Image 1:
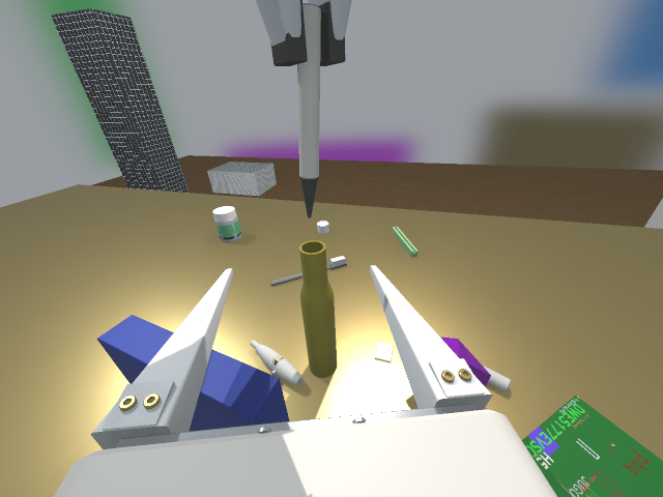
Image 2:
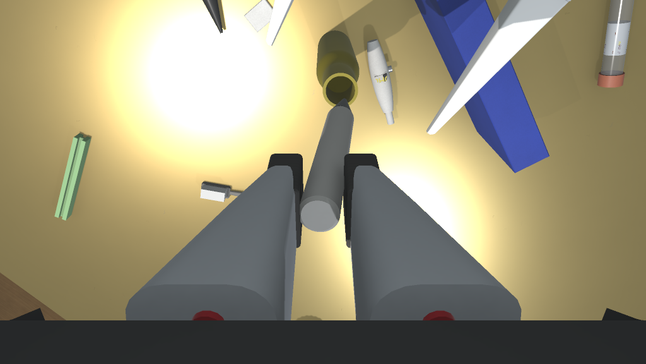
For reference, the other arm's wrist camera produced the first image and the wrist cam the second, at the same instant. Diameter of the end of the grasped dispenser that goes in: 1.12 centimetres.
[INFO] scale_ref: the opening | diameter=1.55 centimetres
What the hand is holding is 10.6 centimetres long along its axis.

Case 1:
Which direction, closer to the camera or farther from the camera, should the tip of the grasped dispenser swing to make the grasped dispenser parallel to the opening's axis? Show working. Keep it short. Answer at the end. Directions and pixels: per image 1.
If it were straight, the grasped dispenser would be seen about 66° from end-on
It's seen about 70° from end-on
Its rear end leans 70 - 66 = 4° farther from the camera, so its tip points closer to the camera
=> Farther
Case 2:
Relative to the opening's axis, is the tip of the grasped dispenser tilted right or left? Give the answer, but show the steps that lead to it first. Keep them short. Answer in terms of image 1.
Tip at (309, 217)
50 mm back along its center line: (309, 134)
If it were straight, that would be at (301, 135)
The difference has a component of 7.4 px right
At about 1.79 px/mm, that's 7.4 / 1.79 = 4.1 mm
Its rear end leans asin(4.1 / 50) = 5° that way, so its tip points left
=> Left
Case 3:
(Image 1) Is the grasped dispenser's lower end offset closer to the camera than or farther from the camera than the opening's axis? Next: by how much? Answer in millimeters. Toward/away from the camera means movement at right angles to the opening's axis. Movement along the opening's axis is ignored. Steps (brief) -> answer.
Image 1: tip at (309, 217), opening at (312, 247)
Image 2: tip at (344, 100), opening at (340, 90)
Let g be the gap along the axis, d the offset away from image 1's camera, and s the offset to the right in image 1
s ≈ -0.4 mm
In image 1 it looks 19.5 mm out along the axis: 0.86 g + 0.51 d = 19.5
In image 2 it looks 4.8 mm out along the axis: 0.25 g + 0.77 d - 0.58 s = 4.8
Solving: g = 23.7 mm, d = -1.8 mm
=> Closer, 1.8 mm
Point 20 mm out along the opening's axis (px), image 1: (310, 221)
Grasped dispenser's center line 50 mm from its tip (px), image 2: (335, 139)
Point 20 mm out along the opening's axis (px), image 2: (341, 101)
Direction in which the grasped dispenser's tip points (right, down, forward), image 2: [0.11, -0.46, 0.88]
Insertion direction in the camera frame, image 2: [0.00, -0.44, 0.90]
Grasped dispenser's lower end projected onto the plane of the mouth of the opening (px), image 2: (342, 88)
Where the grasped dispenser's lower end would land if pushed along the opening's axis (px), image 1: (312, 248)
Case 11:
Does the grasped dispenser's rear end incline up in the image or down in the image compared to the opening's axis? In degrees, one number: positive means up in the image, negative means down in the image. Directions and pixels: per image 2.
-1
